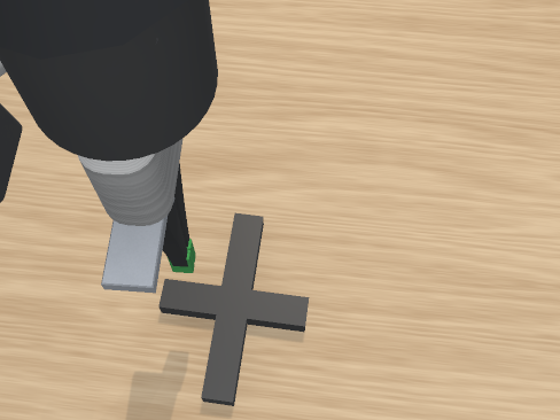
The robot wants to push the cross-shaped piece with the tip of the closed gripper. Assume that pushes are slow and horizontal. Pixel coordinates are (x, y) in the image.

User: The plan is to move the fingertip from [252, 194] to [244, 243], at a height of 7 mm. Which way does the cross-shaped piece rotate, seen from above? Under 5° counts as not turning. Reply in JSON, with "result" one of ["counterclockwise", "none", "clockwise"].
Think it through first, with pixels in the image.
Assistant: In the image, it goes mostly down.
The center of mass is at [234, 305].
The push's line passes through the center of mass.
Pushing down, through the center of mass, slides it with almost no turn.
Answer: {"result": "none"}
